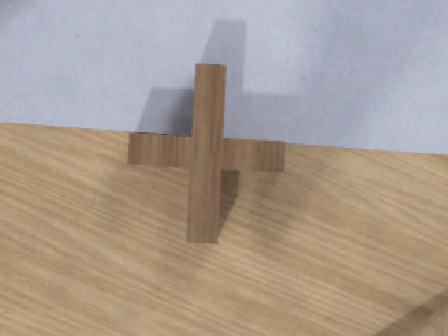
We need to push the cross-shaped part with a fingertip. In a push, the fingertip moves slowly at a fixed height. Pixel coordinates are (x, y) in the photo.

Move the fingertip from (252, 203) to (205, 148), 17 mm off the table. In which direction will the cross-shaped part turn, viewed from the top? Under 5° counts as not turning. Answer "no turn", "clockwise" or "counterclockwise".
no turn
